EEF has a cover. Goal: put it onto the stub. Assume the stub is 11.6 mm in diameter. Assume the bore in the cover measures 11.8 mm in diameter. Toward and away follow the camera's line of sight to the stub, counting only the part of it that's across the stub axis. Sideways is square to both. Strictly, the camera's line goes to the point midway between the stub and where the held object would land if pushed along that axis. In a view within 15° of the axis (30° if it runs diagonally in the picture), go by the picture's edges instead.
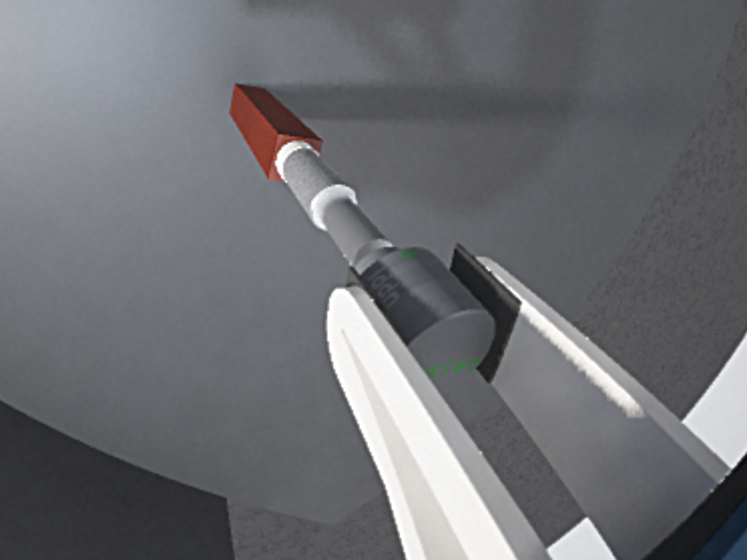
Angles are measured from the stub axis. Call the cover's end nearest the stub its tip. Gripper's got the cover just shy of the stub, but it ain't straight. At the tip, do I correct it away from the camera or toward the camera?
Away

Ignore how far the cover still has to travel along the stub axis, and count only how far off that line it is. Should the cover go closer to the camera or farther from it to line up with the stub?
Farther

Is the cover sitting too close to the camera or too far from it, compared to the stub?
Too close

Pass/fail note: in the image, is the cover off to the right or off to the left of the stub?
Off to the left
